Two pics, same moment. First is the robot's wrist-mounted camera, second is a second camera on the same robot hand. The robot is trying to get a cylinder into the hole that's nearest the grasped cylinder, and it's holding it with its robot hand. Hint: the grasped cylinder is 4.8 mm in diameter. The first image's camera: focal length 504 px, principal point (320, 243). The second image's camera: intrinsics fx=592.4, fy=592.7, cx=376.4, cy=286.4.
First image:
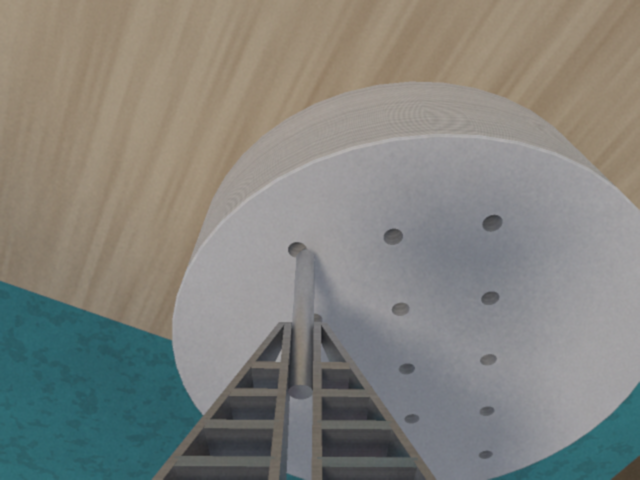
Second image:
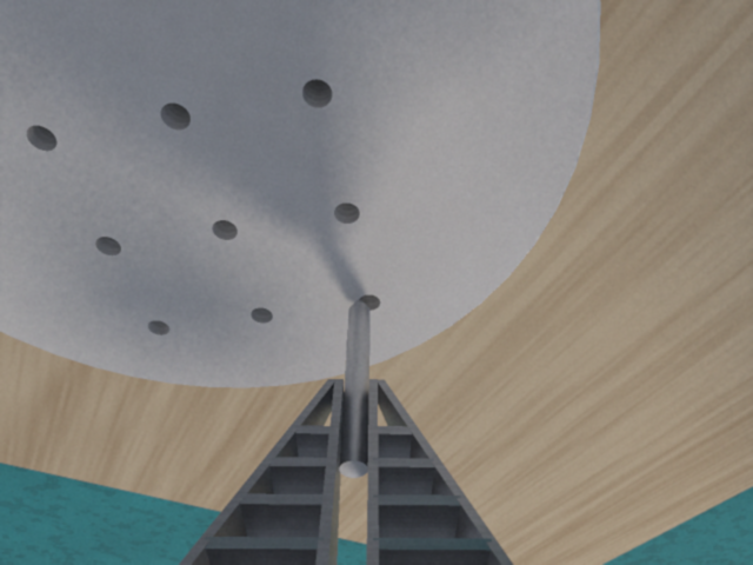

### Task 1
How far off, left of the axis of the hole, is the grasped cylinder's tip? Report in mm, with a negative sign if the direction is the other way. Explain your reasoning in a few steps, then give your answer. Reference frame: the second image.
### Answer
Leading end at (359, 302), hole at (369, 302)
Gap along the axis ≈ 0.2 mm
Pushed straight in, it lands at (359, 302)
Its miss has a component of 9.5 px left
Scale that way ≈ 4.45 px/mm
Offset = 9.5 / 4.45 = 2.1 mm
So: 2.1
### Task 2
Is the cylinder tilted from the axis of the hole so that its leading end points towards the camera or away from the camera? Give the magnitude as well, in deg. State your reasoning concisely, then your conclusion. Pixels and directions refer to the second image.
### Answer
If it were straight, the cylinder would be seen about 45° from end-on
It's seen about 40° from end-on
Its back end leans 45 - 40 = 5° towards the camera, so its leading end points away from the camera
So: Away, 5°
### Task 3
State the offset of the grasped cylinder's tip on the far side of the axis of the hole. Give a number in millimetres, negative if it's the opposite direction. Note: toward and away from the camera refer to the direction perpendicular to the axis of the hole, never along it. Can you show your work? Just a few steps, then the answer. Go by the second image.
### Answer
The second image: leading end at (359, 302), hole at (369, 302)
The first image: leading end at (305, 250), hole at (297, 250)
Let g be the gap along the axis, d the offset away from the second image's camera, and s the offset to the right in the second image
s ≈ -2.1 mm
In the second image it looks 0.1 mm out along the axis: 0.71 g + 0.71 d + 0.01 s = 0.1
In the first image it looks 0.1 mm out along the axis: 0.57 g - 0.82 d + 0.04 s = 0.1
Solving: g = 0.2 mm, d = -0.1 mm
So: -0.1
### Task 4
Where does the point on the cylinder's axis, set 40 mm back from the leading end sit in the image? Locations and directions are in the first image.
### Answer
(301, 378)
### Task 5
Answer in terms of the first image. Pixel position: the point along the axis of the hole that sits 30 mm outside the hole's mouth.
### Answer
(291, 330)
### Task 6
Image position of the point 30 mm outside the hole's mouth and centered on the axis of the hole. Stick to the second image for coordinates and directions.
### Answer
(367, 415)
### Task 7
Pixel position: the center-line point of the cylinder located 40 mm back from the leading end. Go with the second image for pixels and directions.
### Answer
(354, 453)
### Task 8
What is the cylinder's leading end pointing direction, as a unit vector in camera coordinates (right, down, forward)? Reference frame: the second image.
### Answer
[0.00, -0.63, 0.78]
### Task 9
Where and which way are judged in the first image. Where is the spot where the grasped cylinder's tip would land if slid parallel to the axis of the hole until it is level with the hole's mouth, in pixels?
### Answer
(305, 250)
